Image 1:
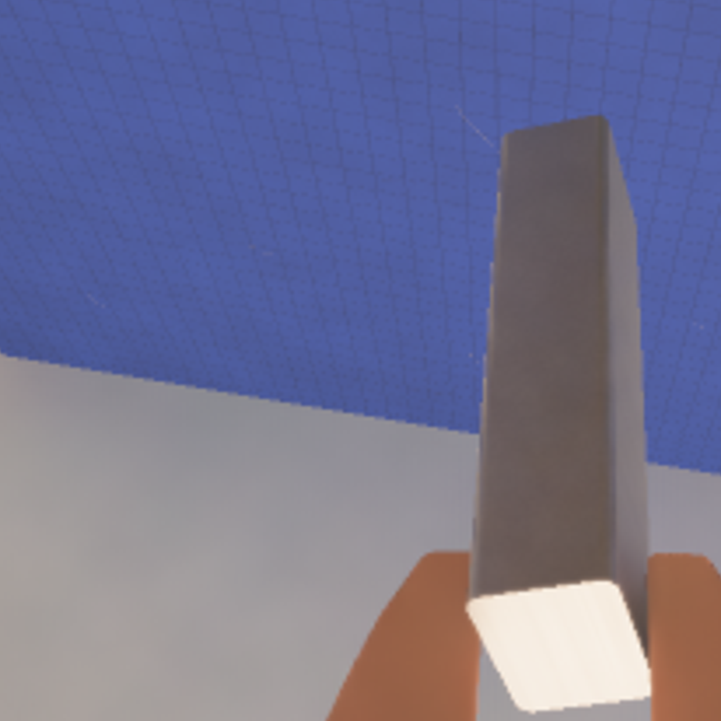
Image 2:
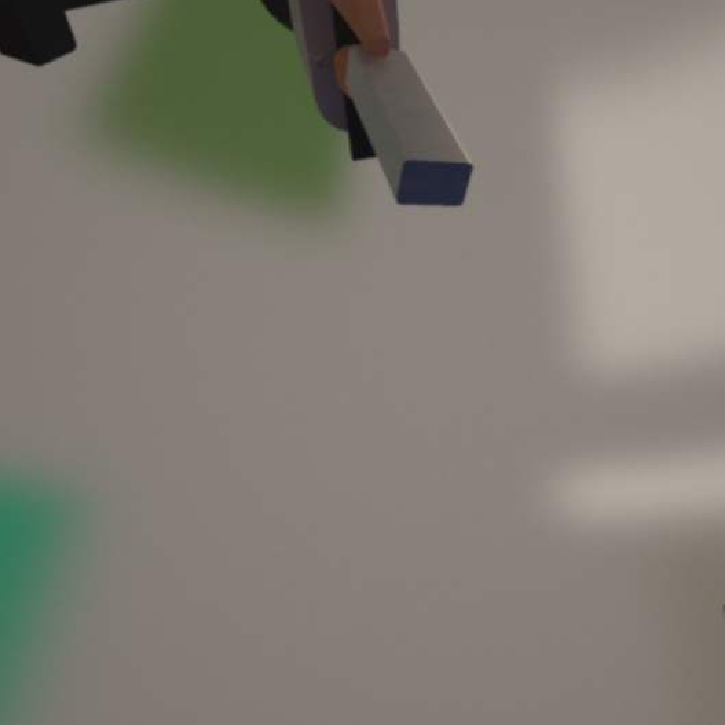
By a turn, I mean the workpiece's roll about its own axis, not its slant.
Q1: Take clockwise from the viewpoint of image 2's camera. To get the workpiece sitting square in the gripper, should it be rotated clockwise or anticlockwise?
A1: Anticlockwise
